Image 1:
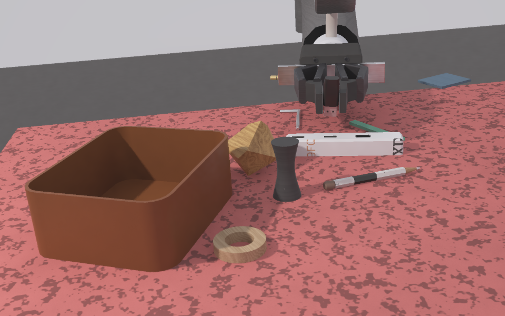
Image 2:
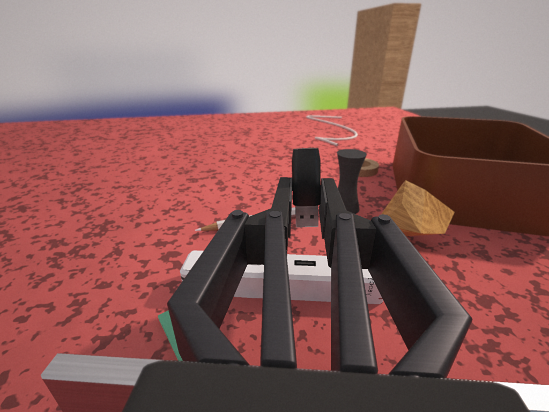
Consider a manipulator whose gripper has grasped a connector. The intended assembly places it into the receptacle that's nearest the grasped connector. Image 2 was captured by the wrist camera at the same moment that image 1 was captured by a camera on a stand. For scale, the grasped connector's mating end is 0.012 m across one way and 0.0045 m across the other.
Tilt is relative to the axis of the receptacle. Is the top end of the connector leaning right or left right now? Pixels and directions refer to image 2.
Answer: Left
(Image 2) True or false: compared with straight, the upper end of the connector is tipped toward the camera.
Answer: False
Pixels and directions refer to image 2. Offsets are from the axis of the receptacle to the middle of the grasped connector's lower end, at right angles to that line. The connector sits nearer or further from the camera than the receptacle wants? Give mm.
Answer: Further, 3.0 mm.
